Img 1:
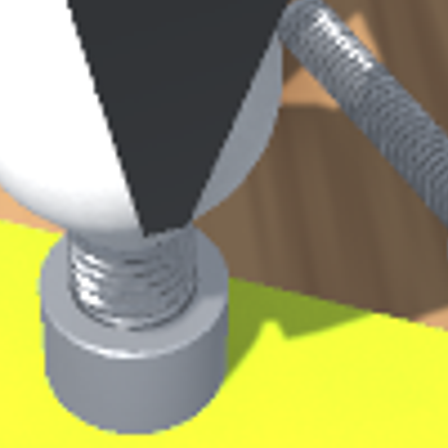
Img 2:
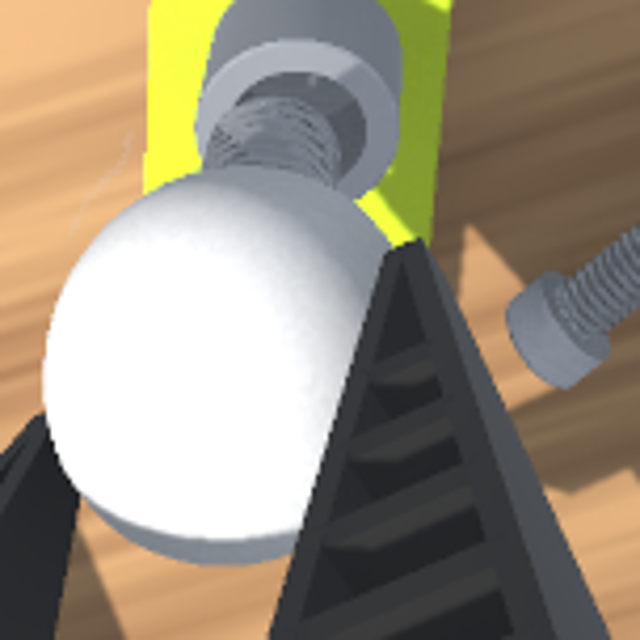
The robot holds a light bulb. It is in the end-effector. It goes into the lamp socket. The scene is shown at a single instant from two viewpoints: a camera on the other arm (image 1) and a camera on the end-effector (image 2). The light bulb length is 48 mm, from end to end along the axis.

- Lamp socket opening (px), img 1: (133, 279)
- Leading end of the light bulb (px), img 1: (133, 280)
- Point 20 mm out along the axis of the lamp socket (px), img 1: (130, 159)
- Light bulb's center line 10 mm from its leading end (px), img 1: (129, 222)
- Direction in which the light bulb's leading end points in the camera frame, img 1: [0.08, 0.63, 0.77]
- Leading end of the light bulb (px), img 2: (274, 152)
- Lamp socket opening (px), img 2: (297, 132)
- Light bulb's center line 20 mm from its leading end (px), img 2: (253, 270)
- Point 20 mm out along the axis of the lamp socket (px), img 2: (282, 251)
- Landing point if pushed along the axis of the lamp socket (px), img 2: (276, 137)
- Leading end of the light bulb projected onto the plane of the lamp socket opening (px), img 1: (133, 295)
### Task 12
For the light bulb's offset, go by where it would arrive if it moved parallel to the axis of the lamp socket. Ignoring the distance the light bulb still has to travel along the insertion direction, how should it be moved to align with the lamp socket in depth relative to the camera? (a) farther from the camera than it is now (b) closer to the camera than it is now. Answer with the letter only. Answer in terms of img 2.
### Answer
b
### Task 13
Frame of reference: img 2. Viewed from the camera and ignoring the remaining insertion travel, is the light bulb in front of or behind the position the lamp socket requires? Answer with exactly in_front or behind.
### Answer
behind
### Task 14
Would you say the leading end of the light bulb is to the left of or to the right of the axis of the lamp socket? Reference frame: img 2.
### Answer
Left
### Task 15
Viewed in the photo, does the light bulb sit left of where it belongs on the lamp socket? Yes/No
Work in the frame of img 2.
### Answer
Yes
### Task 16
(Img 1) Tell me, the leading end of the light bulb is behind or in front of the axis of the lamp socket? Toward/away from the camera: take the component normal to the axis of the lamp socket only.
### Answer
In front
